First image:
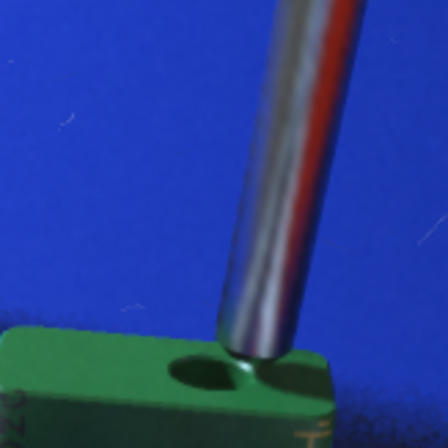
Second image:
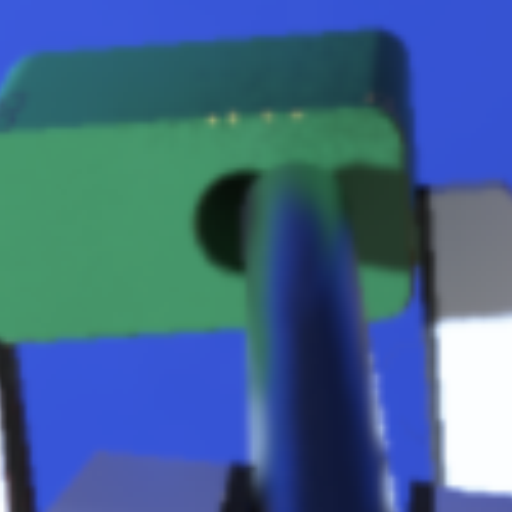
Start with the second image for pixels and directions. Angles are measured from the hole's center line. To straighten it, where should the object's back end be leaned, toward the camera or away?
It should be leaned away from the camera.
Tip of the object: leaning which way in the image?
Left
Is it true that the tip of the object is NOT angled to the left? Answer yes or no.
no
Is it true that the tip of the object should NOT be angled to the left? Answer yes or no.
yes
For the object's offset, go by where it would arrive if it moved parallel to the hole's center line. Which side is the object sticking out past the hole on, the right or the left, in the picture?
right
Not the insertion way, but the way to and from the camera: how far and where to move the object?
2.4 mm farther from the camera
